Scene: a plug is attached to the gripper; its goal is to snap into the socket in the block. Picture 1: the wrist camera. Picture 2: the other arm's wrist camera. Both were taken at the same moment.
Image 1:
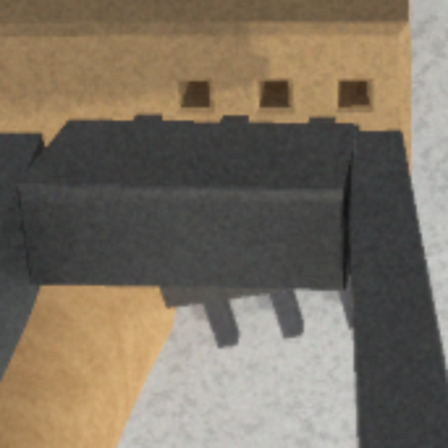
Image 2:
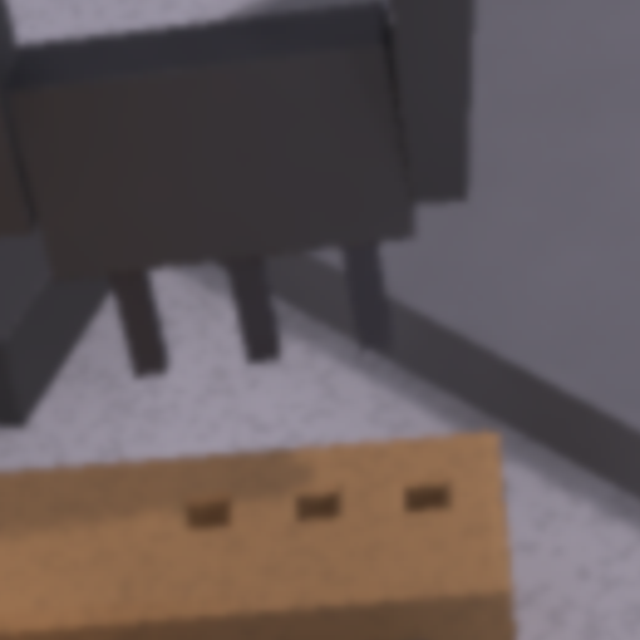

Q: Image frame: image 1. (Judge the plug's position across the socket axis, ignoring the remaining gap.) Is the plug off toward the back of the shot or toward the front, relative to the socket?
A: Toward the front
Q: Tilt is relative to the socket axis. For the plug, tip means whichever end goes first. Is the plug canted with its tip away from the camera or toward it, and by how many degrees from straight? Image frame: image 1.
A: Tip away from the camera, 8°
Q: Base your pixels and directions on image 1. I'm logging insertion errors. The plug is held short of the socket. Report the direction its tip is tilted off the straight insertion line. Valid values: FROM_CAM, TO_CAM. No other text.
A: FROM_CAM
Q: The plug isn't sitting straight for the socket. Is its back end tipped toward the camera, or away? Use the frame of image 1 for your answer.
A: Toward
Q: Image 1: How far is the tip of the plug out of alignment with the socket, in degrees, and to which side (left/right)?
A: 5 degrees, right
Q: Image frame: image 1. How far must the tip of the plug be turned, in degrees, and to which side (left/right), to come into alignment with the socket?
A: 5 degrees, left
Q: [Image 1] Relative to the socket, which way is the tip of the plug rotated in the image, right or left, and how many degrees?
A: Right, 5 degrees
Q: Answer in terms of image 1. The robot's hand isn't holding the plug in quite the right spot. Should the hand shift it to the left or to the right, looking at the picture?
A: It should shift it to the right.
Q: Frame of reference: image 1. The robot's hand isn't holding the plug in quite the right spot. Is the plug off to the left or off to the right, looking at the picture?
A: It's off to the left.
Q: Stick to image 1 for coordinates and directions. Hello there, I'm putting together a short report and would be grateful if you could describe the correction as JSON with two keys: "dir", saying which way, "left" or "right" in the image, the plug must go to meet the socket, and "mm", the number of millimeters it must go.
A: {"dir": "right", "mm": 4.1}
